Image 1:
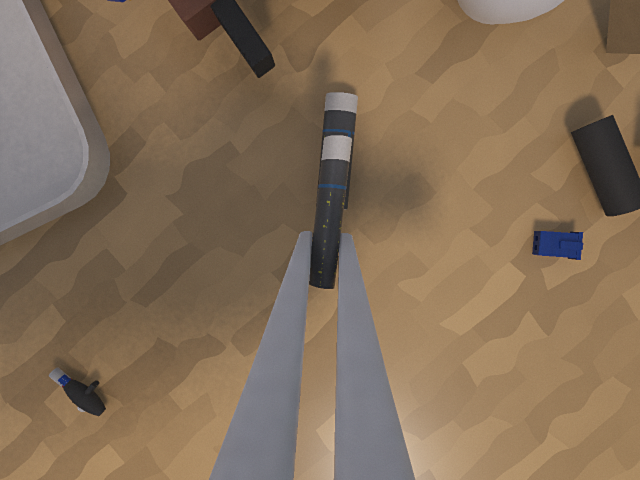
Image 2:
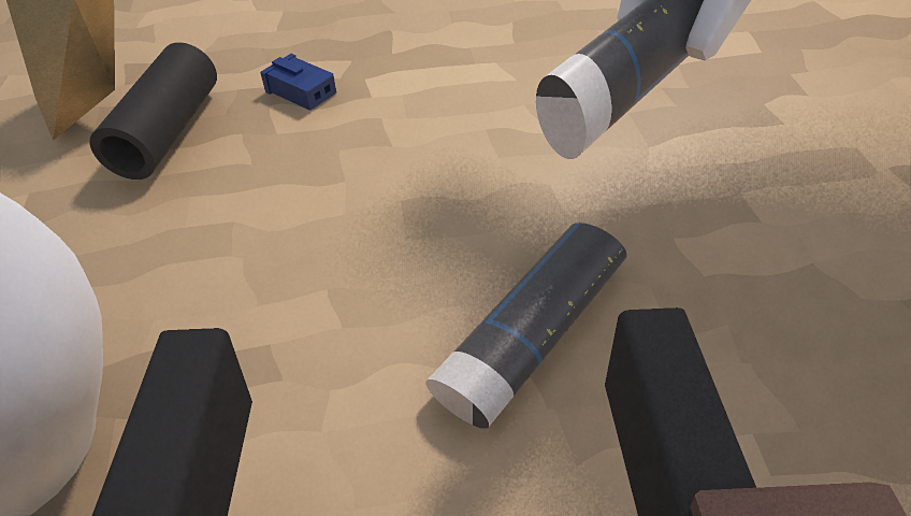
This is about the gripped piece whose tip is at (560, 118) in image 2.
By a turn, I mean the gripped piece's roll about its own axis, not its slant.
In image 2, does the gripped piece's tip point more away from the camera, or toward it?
toward
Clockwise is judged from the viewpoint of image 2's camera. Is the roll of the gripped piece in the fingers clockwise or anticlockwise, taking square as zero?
anticlockwise
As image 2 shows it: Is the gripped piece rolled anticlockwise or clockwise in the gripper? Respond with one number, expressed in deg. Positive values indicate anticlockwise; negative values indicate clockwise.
+18
